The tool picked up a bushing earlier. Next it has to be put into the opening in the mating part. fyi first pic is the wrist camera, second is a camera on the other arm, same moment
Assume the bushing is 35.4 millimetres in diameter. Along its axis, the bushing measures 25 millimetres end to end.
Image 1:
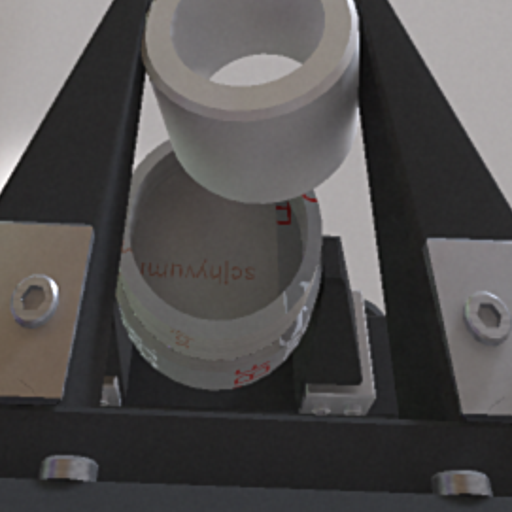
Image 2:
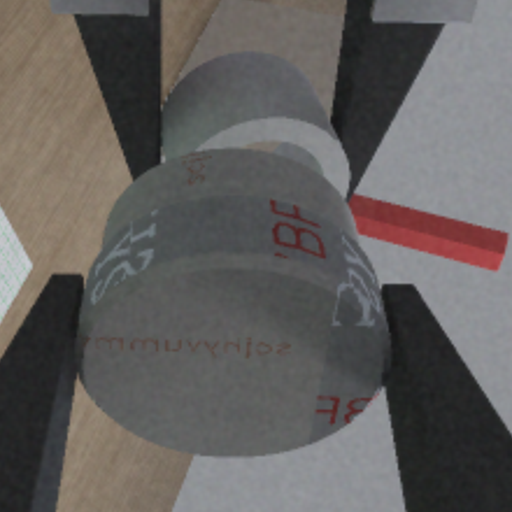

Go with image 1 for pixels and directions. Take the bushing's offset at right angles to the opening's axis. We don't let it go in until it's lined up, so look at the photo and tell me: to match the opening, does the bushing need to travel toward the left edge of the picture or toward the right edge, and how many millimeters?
Toward the left edge, 6 mm
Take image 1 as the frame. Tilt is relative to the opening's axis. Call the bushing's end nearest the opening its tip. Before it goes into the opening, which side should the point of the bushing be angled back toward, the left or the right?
It should be angled back toward the left.
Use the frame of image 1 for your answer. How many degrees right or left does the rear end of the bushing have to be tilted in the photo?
9° right.
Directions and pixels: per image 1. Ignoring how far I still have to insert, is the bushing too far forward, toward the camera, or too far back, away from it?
It's too far back.
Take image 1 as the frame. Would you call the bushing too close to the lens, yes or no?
No
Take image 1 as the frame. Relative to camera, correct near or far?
Near
